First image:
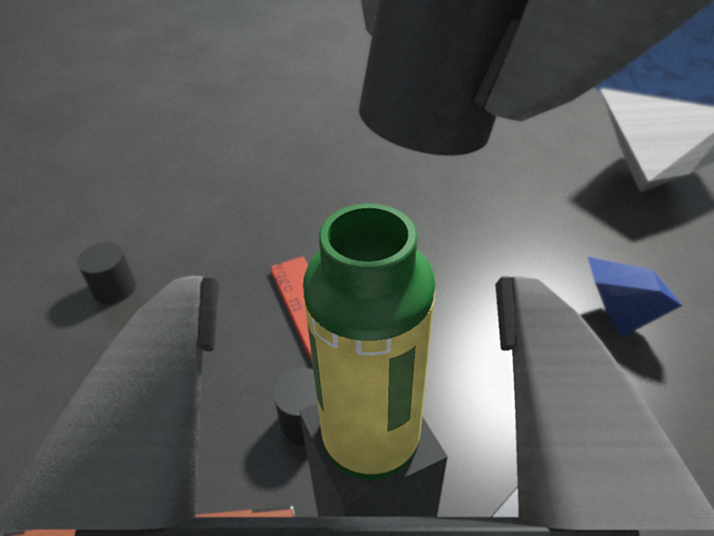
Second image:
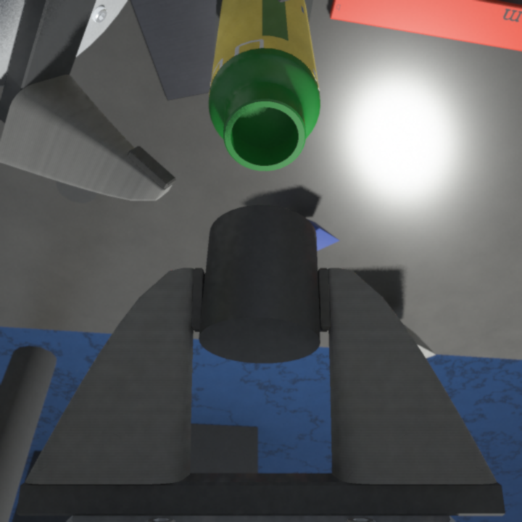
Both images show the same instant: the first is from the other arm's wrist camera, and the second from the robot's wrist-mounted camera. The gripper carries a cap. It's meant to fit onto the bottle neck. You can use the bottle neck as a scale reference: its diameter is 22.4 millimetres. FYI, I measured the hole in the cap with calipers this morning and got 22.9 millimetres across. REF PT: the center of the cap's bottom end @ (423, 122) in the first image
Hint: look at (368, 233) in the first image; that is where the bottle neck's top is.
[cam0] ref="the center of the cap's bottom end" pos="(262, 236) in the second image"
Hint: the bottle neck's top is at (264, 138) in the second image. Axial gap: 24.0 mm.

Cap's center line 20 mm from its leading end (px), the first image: (450, 22)
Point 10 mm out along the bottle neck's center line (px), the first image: (367, 198)
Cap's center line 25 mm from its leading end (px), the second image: (259, 327)
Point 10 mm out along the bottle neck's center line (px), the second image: (264, 160)
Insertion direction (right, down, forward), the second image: [0.00, -0.73, 0.68]
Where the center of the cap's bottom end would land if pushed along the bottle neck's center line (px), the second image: (262, 178)
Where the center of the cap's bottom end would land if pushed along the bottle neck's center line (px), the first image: (418, 213)
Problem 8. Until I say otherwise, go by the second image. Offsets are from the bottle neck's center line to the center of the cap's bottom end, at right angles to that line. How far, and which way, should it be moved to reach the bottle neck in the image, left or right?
0.6 mm right
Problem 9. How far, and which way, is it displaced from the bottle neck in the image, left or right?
0.6 mm left
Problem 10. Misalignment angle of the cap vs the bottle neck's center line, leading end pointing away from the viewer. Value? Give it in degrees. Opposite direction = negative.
-12.0
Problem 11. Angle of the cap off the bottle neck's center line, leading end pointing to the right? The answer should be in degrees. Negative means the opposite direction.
1.8
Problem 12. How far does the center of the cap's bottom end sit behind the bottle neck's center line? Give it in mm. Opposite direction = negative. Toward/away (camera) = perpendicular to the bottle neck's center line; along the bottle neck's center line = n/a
13.7
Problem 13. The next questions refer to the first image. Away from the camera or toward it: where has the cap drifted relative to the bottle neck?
Away from it
